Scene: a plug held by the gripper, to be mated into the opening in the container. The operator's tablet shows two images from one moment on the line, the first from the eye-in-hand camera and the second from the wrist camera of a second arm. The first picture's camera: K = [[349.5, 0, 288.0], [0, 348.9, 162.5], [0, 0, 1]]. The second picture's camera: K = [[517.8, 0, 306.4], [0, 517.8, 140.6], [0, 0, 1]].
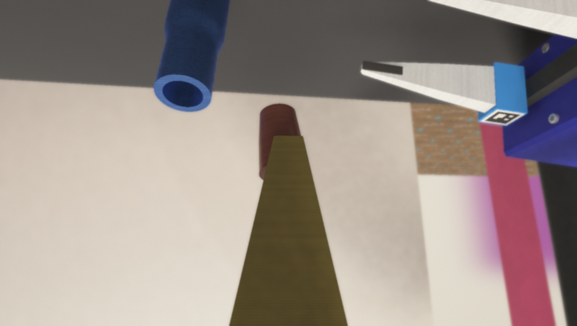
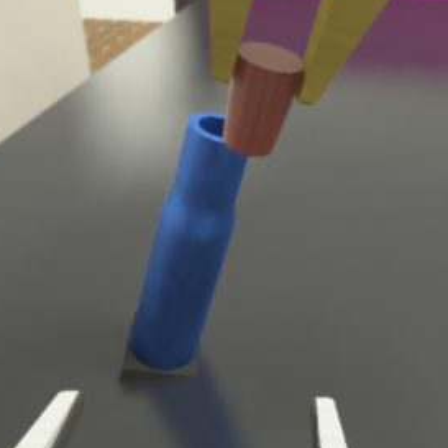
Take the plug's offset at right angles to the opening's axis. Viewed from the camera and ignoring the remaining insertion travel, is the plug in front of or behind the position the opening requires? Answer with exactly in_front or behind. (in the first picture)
in_front
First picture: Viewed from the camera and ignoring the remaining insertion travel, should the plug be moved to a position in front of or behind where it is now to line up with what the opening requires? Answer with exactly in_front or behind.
behind
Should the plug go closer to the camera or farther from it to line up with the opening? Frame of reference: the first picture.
Farther
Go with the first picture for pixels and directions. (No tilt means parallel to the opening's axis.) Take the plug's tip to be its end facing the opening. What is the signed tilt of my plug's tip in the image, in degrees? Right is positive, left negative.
-6°
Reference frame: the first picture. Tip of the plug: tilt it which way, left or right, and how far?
6° to the right
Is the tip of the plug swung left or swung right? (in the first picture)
It's swung left.
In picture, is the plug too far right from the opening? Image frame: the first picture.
Yes
